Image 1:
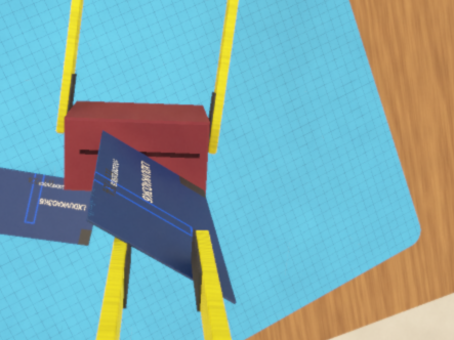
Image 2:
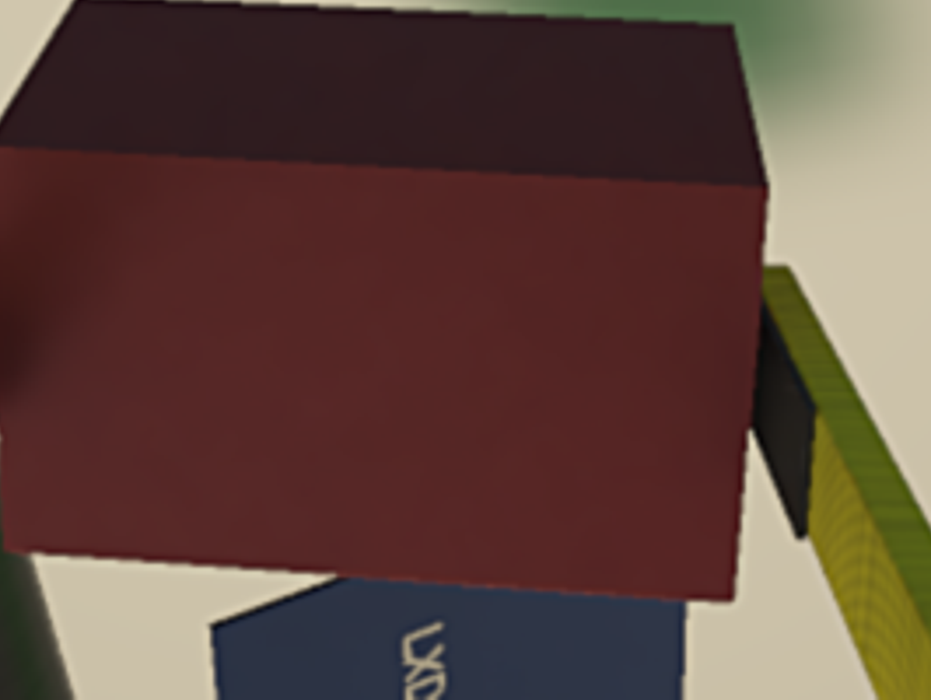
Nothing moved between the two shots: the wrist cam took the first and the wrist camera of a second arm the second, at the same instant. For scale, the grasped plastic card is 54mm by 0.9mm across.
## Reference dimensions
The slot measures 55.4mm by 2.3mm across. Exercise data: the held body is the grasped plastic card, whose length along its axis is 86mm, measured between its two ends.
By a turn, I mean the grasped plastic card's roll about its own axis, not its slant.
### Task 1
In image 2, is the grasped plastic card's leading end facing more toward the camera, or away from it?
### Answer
Toward

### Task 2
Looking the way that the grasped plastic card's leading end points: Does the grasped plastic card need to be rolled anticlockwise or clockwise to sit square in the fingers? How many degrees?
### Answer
31° anticlockwise

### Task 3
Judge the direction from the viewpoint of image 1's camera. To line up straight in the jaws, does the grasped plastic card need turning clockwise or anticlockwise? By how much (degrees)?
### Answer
31° anticlockwise

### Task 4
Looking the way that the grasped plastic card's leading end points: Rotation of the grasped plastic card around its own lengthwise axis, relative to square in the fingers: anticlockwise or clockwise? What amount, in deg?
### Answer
31° clockwise

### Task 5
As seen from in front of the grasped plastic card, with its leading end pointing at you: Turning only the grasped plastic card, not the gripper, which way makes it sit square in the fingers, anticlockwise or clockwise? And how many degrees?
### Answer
31° clockwise
